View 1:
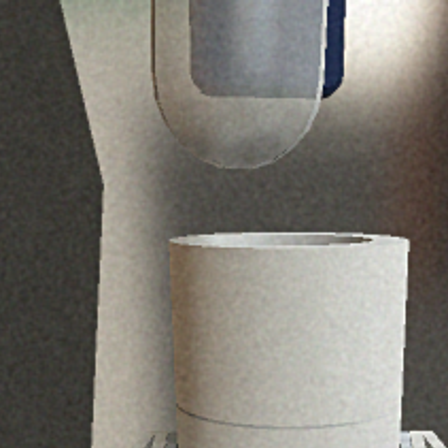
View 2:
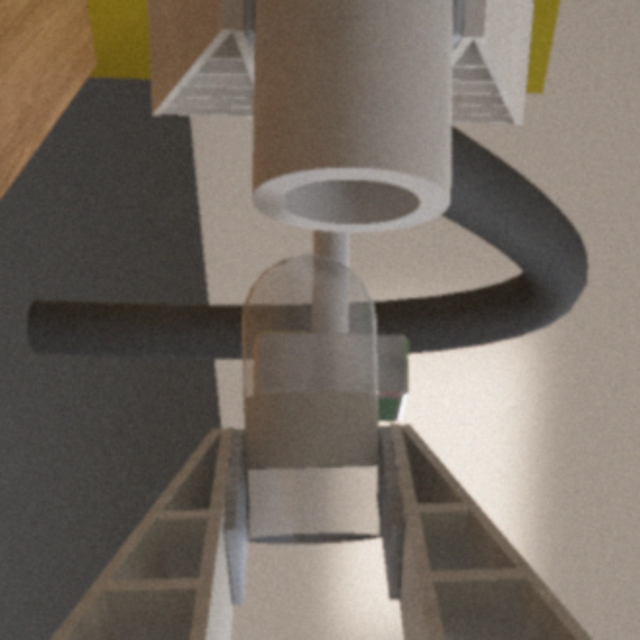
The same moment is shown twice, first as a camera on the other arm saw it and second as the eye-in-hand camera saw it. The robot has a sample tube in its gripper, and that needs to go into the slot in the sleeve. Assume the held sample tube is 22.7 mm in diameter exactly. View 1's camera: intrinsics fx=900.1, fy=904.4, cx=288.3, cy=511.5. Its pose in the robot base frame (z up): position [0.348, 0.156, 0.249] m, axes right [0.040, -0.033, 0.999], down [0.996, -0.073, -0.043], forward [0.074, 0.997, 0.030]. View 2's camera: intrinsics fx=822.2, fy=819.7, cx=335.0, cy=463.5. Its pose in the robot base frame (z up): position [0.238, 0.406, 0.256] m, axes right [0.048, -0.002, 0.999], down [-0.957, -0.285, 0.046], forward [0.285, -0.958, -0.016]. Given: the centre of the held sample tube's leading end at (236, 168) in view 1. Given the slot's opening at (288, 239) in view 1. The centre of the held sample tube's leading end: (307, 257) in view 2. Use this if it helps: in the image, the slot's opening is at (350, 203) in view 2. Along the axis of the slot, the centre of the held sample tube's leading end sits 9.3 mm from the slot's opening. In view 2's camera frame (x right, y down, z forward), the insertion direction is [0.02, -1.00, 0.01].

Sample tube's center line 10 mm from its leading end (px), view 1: (237, 87)
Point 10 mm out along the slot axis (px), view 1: (288, 162)
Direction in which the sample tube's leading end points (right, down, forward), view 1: [-0.04, 0.94, 0.34]
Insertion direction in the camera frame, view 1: [0.00, 0.94, 0.35]
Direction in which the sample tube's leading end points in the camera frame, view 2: [-0.03, -1.00, 0.01]
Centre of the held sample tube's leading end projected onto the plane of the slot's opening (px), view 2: (308, 203)
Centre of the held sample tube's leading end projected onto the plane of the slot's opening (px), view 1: (237, 239)

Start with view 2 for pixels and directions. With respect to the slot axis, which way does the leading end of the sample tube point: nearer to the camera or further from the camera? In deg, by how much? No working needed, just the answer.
0 deg
